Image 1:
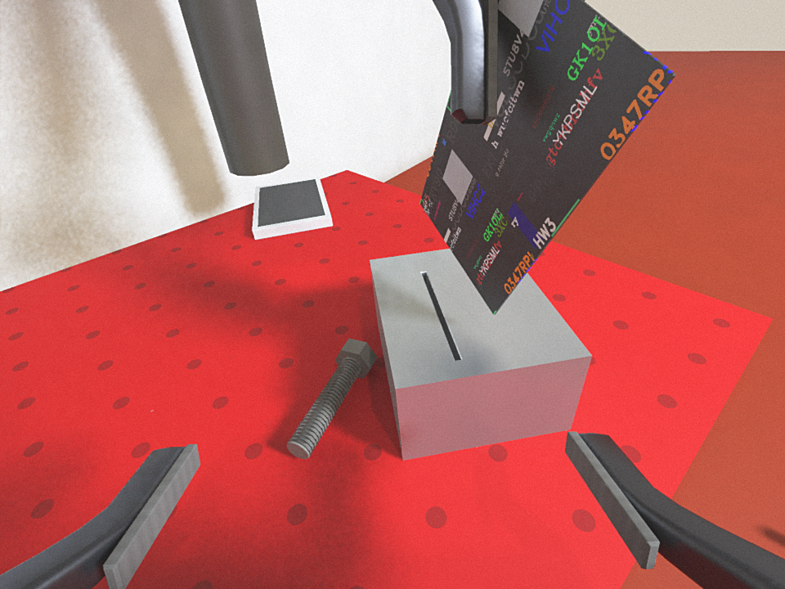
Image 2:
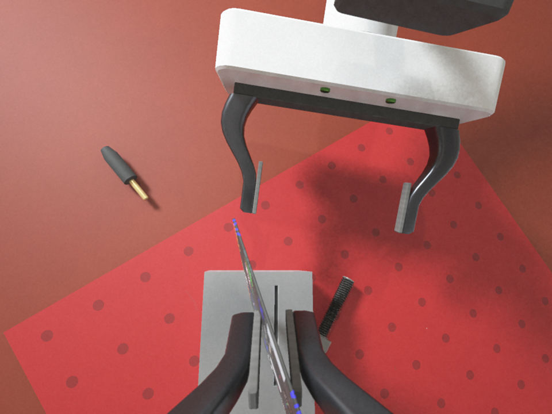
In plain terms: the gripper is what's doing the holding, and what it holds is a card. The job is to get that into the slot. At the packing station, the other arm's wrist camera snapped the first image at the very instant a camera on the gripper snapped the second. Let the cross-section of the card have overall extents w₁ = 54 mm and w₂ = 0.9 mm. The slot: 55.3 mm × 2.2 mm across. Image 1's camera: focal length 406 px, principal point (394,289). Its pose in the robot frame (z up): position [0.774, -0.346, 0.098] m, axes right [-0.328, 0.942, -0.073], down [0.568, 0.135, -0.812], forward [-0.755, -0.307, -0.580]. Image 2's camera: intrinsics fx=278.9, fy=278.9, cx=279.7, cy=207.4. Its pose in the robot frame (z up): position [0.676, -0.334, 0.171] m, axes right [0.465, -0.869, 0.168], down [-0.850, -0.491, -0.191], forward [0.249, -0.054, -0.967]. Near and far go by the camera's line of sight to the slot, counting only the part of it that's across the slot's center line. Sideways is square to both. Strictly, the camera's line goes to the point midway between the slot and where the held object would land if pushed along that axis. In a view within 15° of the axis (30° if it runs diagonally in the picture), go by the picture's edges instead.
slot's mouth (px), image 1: (438,309)
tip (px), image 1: (454,255)
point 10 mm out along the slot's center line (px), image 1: (438,288)
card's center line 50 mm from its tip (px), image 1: (504,145)
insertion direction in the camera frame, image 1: [0.07, 0.81, 0.58]
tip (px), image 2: (268,353)
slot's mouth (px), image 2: (276,334)
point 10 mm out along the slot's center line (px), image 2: (278,338)
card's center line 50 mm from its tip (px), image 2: (265,331)
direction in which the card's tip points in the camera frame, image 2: [-0.01, 0.59, 0.81]
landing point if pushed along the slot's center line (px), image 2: (263,342)
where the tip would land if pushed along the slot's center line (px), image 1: (454,300)

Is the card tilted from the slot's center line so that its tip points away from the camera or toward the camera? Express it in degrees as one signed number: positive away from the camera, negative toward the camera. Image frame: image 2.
+26

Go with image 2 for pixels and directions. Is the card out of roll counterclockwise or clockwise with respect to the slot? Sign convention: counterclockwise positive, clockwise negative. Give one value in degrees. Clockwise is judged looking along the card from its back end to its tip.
+19

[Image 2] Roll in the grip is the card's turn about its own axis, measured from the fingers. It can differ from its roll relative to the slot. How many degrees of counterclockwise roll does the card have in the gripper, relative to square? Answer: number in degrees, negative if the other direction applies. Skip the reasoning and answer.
+19

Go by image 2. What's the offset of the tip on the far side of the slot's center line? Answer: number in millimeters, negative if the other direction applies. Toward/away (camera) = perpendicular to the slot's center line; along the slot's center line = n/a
0.0

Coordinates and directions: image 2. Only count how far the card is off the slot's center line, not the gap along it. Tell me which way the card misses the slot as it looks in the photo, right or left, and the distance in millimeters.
Left, 8.5 millimeters

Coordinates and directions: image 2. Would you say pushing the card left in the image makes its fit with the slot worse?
Yes

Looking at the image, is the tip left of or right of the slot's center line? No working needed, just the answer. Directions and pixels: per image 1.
right

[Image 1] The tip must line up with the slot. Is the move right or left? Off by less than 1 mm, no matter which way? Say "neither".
left
